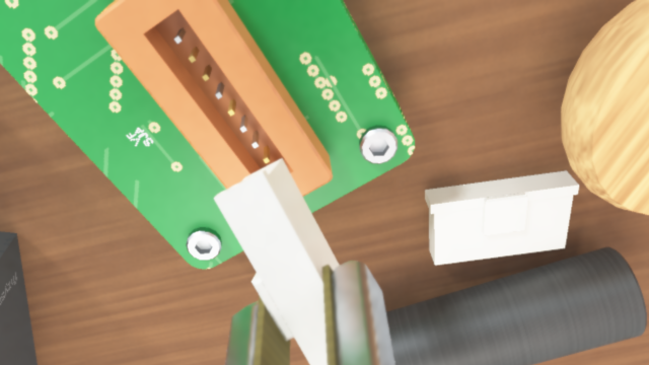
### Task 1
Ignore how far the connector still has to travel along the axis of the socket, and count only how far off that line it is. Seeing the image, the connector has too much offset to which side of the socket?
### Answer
The right
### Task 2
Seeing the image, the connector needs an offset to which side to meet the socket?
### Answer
The left
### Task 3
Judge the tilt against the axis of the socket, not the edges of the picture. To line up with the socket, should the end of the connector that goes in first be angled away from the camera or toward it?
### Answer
toward
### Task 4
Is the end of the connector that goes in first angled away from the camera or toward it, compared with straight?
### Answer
away
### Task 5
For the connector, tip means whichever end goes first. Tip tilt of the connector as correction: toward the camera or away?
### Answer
As correction, the tip should be tilted 16° toward the camera.
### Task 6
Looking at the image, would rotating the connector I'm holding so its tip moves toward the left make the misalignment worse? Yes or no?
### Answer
No
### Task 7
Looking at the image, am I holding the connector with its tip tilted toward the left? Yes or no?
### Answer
No
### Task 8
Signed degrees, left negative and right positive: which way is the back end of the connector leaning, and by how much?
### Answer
-8°
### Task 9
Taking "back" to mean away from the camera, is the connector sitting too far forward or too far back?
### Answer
too far back
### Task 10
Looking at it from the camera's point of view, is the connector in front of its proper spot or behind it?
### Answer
behind
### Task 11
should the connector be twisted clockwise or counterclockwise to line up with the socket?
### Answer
counterclockwise
